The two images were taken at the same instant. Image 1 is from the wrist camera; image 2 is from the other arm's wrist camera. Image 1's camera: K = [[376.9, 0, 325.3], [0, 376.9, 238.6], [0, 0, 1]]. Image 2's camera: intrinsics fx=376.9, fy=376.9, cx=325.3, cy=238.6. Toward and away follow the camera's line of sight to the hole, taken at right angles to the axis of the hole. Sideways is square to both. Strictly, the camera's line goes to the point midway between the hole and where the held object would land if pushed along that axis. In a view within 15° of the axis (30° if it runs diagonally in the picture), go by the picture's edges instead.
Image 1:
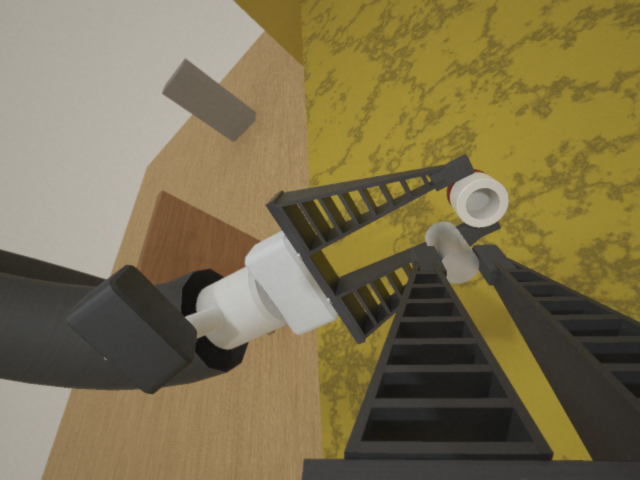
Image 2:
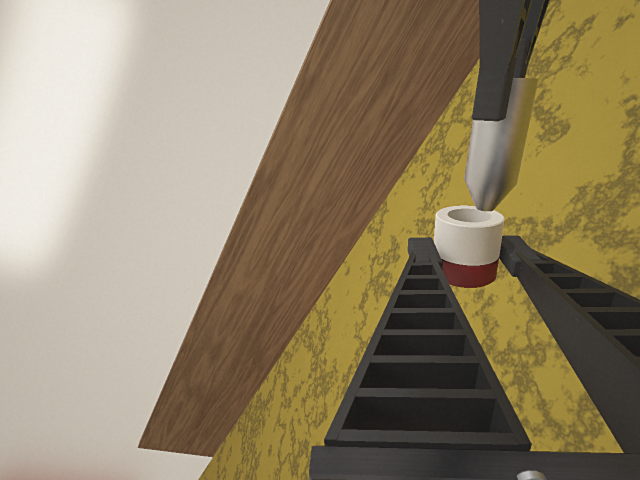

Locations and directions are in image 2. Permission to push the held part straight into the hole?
No. Tilt the held part's rear end 3.1° to the left, pivoting on its tip. Move the held part 5 mm to the left and 25 mm away from the viewer. Then guide it straight in.
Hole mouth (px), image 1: [482, 203]
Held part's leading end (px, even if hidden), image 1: [437, 229]
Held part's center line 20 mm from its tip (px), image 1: [447, 246]
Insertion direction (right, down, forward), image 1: [0.09, -0.37, 0.92]
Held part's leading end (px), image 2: [484, 209]
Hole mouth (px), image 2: [469, 215]
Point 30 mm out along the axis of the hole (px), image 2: [477, 137]
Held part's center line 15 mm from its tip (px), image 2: [493, 162]
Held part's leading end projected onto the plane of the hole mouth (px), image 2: [481, 240]
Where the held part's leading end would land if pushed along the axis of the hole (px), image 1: [433, 221]
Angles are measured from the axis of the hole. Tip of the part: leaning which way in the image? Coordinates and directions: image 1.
Left
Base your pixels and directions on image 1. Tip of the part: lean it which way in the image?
Right
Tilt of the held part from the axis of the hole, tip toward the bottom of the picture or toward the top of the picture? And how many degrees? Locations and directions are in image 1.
2.6° up
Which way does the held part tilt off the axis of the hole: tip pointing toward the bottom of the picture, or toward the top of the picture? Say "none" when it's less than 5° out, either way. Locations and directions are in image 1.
none
